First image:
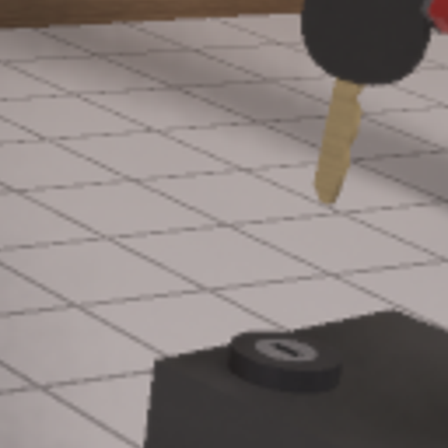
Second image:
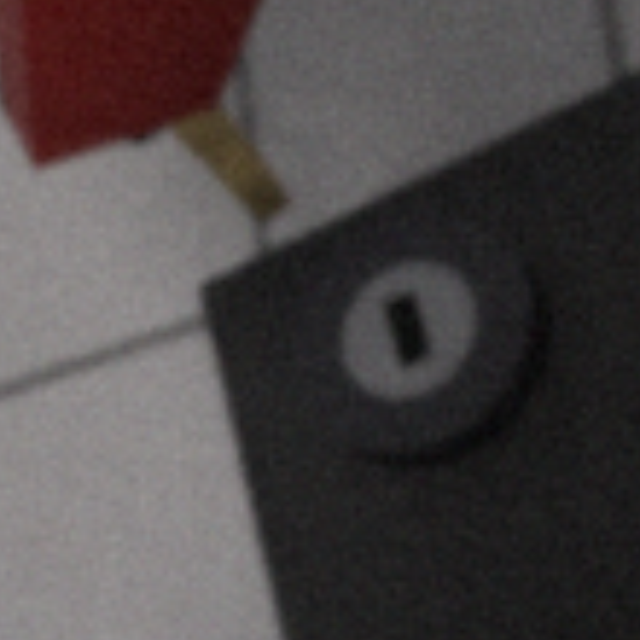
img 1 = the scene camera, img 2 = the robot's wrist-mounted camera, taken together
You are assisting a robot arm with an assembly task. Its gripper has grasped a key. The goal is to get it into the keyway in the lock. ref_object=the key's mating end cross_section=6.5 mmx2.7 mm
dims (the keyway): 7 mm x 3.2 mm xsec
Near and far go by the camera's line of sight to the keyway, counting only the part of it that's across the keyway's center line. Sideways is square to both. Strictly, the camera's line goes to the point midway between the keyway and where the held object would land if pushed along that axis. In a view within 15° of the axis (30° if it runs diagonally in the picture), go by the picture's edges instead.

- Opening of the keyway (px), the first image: (286, 350)
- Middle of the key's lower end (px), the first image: (327, 202)
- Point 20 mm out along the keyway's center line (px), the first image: (298, 257)
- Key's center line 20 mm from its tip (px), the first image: (347, 107)
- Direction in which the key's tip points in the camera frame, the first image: [-0.17, 0.98, 0.13]
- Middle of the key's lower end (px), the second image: (272, 205)
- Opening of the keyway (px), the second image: (407, 329)
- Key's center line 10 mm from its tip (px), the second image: (220, 146)
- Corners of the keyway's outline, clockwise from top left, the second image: (382, 303), (414, 288), (433, 356), (401, 371)
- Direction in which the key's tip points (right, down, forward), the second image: [0.49, 0.30, 0.82]
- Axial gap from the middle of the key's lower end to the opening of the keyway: 3.21 cm
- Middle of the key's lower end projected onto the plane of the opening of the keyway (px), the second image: (445, 347)
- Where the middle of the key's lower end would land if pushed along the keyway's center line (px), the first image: (307, 353)
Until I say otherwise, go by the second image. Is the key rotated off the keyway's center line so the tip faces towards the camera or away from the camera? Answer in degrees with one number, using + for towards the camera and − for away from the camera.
-3.2
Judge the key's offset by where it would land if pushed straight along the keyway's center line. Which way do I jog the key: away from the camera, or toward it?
away
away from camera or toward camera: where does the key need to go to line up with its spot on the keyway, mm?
away from camera, 4.1 mm
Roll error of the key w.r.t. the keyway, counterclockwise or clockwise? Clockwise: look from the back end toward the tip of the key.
Counterclockwise
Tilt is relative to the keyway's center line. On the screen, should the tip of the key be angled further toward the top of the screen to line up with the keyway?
Yes
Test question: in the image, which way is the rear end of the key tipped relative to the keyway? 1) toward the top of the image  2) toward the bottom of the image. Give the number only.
1
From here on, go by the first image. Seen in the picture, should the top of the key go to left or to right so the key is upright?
left
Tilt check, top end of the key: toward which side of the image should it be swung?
Left
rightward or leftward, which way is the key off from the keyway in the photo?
rightward
